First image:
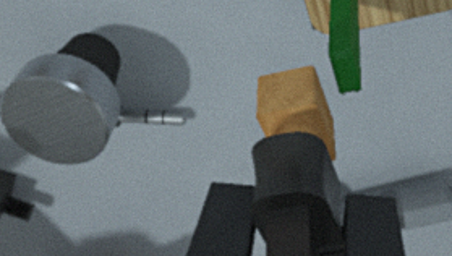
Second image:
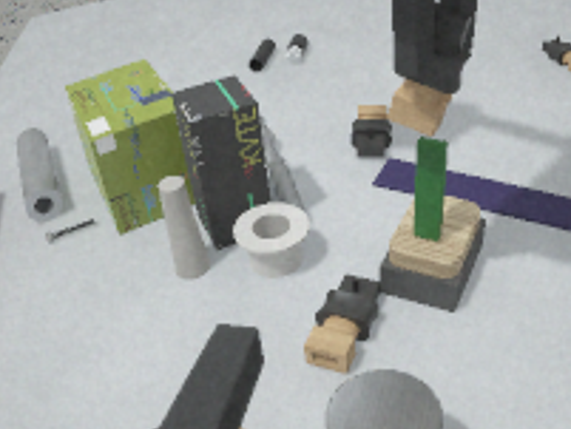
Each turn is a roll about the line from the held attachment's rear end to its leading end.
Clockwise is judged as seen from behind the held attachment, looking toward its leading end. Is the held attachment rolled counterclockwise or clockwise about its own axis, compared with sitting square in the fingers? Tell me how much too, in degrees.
counterclockwise, 17°

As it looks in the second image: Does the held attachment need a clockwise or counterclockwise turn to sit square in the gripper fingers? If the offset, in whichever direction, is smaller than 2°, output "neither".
clockwise

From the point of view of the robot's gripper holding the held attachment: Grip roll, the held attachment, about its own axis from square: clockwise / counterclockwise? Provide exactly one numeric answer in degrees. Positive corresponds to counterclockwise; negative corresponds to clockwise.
17

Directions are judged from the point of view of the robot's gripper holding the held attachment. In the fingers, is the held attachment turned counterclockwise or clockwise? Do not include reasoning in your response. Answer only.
counterclockwise

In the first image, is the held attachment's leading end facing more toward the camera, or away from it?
away
